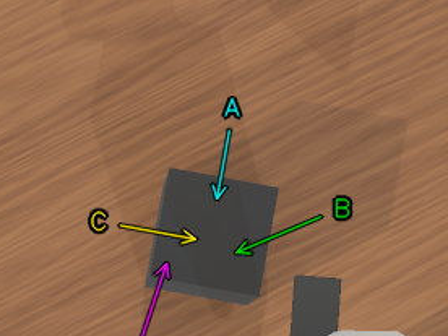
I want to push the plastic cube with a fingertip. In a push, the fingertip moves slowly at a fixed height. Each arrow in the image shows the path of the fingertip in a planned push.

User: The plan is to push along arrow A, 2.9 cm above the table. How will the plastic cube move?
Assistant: It slides along with almost no turn.
